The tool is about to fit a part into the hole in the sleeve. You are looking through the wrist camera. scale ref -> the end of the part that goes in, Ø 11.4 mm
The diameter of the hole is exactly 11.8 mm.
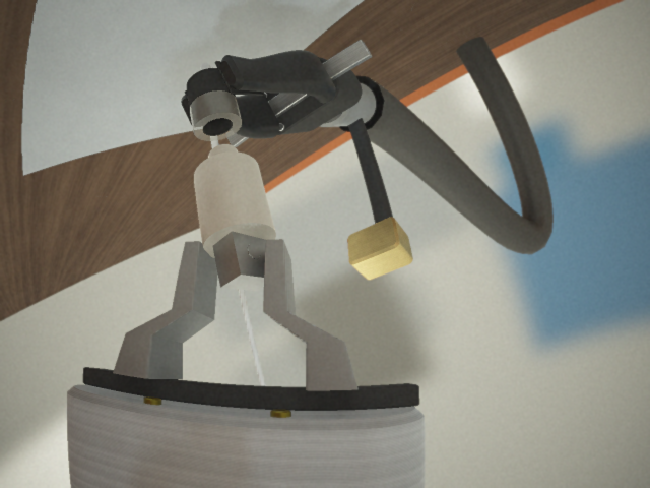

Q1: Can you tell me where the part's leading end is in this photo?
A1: (223, 154)

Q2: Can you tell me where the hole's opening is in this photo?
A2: (217, 127)

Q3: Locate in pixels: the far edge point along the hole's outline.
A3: (219, 134)

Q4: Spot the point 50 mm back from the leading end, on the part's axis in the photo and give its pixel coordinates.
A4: (247, 277)

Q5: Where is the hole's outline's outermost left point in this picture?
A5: (203, 131)

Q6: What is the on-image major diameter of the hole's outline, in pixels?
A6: 29 px

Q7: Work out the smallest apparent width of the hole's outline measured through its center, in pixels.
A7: 16 px

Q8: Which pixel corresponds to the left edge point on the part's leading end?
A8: (209, 157)

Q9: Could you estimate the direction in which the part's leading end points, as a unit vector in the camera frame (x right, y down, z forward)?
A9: [-0.30, -0.87, 0.39]

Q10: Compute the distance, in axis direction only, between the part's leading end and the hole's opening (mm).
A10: 13.5 mm

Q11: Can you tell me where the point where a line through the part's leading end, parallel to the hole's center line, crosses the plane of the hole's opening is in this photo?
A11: (216, 125)

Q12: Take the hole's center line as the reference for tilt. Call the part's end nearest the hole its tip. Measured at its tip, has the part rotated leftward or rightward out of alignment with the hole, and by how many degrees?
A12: Rightward, 2.4°

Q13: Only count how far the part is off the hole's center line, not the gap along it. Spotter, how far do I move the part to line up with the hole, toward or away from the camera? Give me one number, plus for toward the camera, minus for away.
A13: -1.6 mm

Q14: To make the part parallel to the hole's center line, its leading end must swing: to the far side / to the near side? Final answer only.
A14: Near side

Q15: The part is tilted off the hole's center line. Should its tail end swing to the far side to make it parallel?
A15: Yes

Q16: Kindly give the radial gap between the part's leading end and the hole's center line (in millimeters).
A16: 1.6 mm
